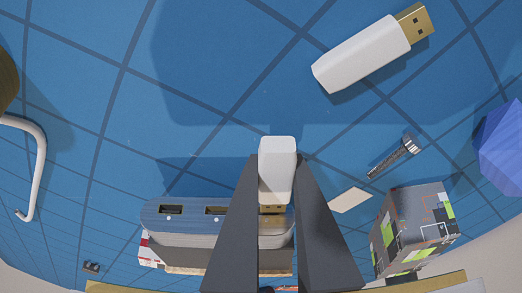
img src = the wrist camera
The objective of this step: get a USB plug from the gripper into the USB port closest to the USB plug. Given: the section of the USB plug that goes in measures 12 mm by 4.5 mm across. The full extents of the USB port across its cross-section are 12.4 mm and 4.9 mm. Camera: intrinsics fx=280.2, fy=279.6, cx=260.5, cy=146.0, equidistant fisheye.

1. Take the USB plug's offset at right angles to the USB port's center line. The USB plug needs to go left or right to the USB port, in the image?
Left
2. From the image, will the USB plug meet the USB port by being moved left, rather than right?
Yes
